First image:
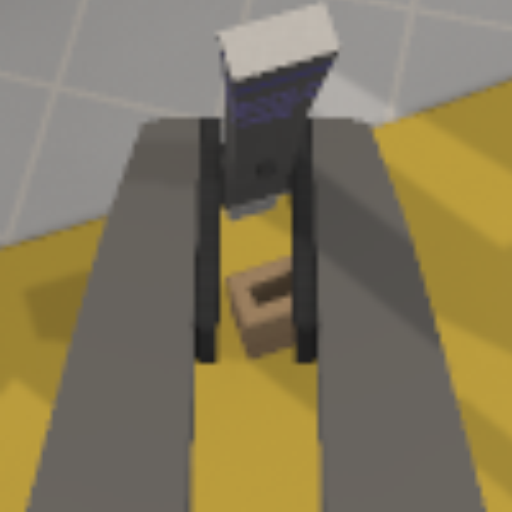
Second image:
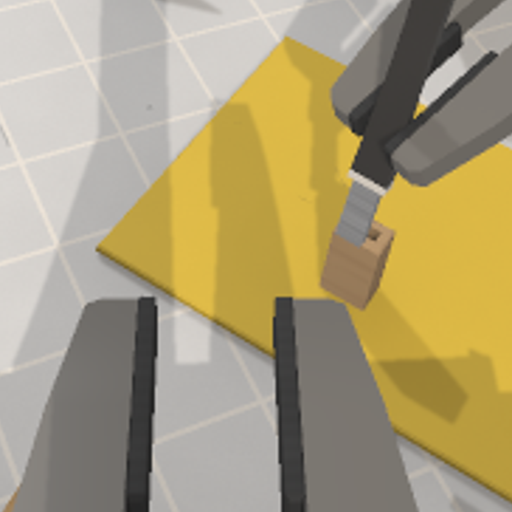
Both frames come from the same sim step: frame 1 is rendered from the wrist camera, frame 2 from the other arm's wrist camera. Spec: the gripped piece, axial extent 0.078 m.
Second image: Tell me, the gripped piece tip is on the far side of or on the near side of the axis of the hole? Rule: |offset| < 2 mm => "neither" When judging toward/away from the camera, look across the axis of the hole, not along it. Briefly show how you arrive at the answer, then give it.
The second image: tip at (350, 237), hole at (364, 229)
The first image: tip at (248, 206), hole at (275, 288)
Let g be the gap along the axis, d the offset away from the second image's camera, and s the offset to the right in the second image
s ≈ -2.3 mm
In the second image it looks -2.3 mm out along the axis: 0.63 g + 0.78 d + 0.01 s = -2.3
In the first image it looks 9.9 mm out along the axis: 0.26 g - 0.81 d - 0.52 s = 9.9
Solving: g = 6.9 mm, d = -8.5 mm
So: Near side
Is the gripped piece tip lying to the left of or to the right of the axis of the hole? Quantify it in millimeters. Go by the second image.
2.3 mm left
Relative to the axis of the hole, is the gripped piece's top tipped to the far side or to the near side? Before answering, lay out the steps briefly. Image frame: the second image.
Tip at (350, 237)
50 mm back along its center line: (425, 21)
If it were straight, that would be at (401, 47)
The difference has a component of 35.0 px to the far side
At about 4.15 px/mm, that's 35.0 / 4.15 = 8.4 mm
Its top leans asin(8.4 / 50) = 10° that way, so its tip points to the near side
So: Far side
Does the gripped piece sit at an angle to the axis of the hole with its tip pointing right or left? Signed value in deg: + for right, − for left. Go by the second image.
-3
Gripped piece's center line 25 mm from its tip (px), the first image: (255, 171)
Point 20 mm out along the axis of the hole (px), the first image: (273, 242)
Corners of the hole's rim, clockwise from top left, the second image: (354, 217), (381, 232), (375, 241), (348, 226)
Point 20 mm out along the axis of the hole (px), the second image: (383, 163)
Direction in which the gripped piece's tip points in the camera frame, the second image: [-0.19, 0.81, 0.56]
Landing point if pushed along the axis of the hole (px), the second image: (344, 260)
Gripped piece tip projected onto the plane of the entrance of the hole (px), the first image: (250, 224)
